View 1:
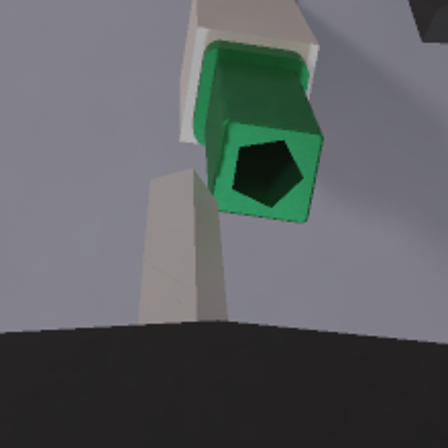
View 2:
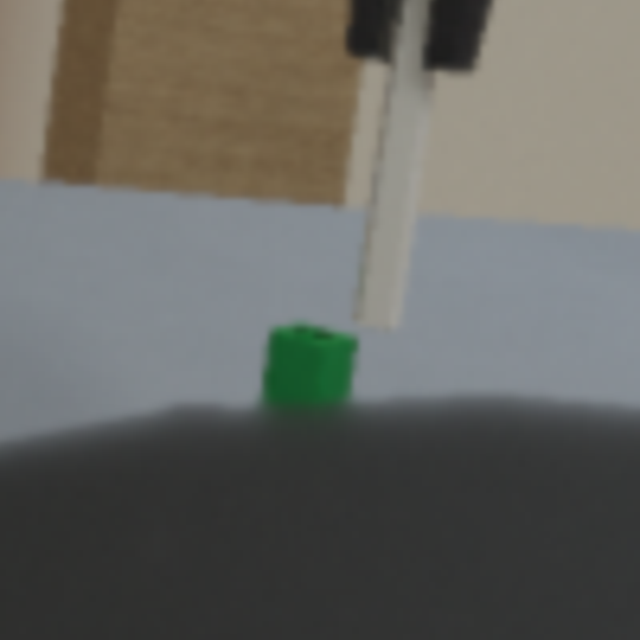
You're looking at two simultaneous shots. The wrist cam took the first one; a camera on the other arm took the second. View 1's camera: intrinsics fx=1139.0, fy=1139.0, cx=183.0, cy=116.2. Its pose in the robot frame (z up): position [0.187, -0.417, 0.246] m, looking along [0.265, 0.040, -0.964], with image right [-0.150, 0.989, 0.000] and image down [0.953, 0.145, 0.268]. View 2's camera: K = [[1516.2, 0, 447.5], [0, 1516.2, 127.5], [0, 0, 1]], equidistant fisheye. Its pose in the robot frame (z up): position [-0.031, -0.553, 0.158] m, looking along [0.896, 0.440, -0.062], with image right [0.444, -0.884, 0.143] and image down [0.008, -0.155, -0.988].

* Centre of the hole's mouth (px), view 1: (266, 172)
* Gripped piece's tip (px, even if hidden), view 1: (180, 199)
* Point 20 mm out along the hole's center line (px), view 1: (277, 223)
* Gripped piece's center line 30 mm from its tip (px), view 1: (179, 289)
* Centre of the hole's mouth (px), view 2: (314, 333)
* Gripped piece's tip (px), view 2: (375, 326)
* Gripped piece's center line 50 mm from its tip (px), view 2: (409, 85)
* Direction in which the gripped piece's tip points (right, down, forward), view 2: [-0.14, 0.99, 0.06]
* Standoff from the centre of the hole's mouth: 3.5 mm
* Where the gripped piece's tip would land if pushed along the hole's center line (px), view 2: (373, 342)
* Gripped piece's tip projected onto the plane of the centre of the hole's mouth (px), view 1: (180, 191)
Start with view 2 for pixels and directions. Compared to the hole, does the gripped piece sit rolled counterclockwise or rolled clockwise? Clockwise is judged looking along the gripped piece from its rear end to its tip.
Counterclockwise
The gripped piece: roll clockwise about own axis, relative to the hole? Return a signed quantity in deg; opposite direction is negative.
-7
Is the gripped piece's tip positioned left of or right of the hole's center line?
Right
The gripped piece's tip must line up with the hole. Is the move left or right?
Left
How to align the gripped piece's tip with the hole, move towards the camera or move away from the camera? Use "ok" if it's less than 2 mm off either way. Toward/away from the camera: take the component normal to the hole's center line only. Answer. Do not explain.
ok
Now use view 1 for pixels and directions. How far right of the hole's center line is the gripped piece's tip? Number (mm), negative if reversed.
-12.3
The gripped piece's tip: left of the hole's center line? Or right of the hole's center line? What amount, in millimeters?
Left, 12.3 mm
